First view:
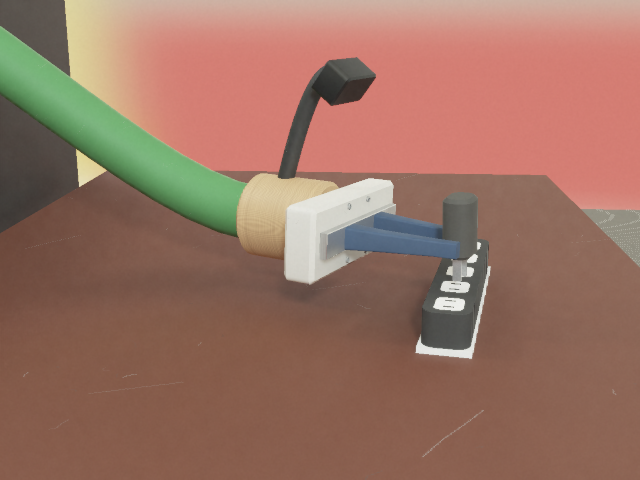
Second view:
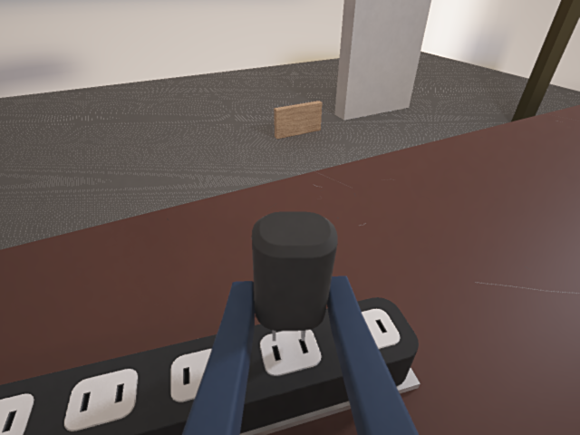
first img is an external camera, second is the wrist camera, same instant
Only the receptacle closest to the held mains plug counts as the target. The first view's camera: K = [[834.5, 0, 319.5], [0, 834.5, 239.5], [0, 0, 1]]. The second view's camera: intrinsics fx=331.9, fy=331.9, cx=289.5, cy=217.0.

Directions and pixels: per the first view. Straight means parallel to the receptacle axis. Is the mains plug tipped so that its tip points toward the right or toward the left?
Its tip points toward the right.
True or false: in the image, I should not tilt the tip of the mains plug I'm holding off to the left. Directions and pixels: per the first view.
False
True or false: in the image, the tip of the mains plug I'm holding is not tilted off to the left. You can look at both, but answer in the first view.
True
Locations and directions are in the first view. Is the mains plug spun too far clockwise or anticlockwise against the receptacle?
clockwise
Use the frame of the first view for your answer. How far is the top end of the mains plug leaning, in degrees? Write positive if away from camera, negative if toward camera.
-2°
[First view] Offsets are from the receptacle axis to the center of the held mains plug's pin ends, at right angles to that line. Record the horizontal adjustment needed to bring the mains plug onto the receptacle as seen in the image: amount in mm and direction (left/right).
3.1 mm left
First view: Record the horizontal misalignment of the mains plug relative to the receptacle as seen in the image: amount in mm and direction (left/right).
3.1 mm right
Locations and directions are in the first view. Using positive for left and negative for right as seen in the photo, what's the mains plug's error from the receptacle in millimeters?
-3.1 mm
